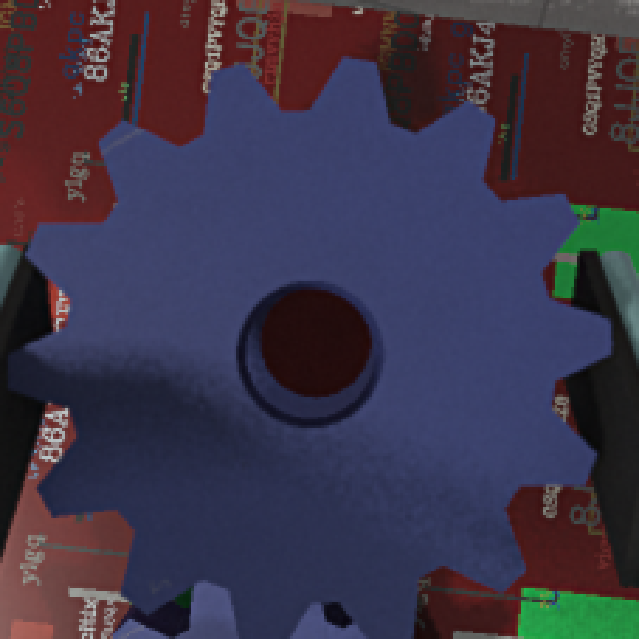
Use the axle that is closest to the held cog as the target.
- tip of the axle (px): (315, 342)
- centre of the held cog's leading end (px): (310, 352)
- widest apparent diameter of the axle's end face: 111 px
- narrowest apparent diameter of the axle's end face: 110 px
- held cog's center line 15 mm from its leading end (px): (310, 354)
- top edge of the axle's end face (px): (315, 286)
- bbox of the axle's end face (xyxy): [260, 286, 371, 397]
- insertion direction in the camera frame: [0.00, 0.03, 1.00]
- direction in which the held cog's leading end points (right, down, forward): [-0.01, 0.06, 1.00]
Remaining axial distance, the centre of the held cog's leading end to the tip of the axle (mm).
Unclear when looking along the axis: probably 2 to 18 mm. A side view would help.
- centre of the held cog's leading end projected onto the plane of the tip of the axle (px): (311, 349)
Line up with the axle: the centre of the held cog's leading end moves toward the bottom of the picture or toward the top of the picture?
up
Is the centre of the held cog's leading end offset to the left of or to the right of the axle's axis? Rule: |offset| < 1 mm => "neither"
neither
